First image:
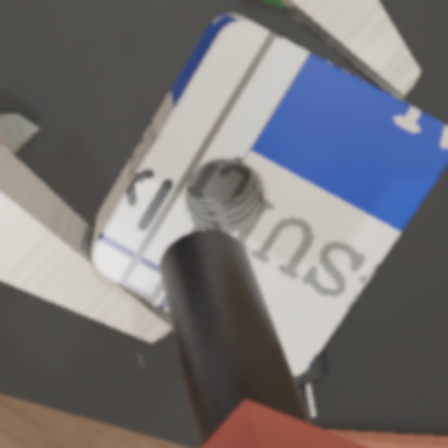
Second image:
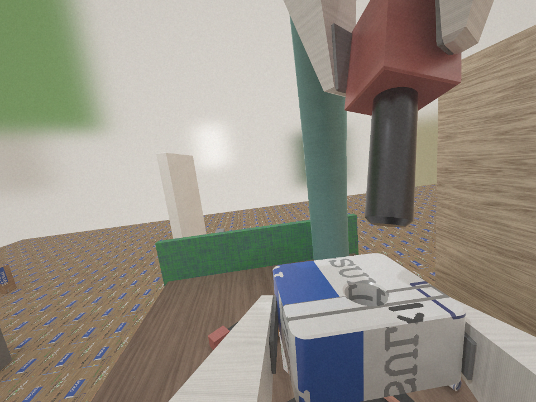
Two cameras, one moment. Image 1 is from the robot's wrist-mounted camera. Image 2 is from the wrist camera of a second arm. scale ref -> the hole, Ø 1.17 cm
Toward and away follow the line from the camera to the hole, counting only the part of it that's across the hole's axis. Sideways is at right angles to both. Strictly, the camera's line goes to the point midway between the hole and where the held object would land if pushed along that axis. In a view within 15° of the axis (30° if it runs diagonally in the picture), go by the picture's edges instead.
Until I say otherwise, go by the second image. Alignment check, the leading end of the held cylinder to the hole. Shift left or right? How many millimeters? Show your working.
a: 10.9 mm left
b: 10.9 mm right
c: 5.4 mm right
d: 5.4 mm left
Tip at [387, 225], hole at [365, 292]
Gap along the axis ≈ 20.6 mm
Pushed straight in, it lands at [386, 295]
Its miss has a component of 21.4 px right
Scale that way ≈ 3.93 px/mm
Offset = 21.4 / 3.93 = 5.4 mm
=> d

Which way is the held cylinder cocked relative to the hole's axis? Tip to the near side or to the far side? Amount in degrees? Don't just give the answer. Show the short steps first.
If it were straight, the held cylinder would be seen about 73° from end-on
It's seen about 95° from end-on
Its back end leans 95 - 73 = 22° to the far side, so its tip points to the near side
=> 22° to the near side

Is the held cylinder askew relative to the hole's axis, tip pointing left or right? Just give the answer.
Left
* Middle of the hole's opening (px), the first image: [224, 197]
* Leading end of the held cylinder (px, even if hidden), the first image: [201, 257]
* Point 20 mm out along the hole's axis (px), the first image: [238, 236]
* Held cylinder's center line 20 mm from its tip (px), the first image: [235, 371]
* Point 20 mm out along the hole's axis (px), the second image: [365, 226]
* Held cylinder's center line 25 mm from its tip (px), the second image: [392, 137]
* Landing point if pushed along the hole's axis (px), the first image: [192, 213]

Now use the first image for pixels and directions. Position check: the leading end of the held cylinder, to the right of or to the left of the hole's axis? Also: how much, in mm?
5.3 mm left

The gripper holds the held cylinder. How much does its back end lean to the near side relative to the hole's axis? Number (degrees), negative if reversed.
-21
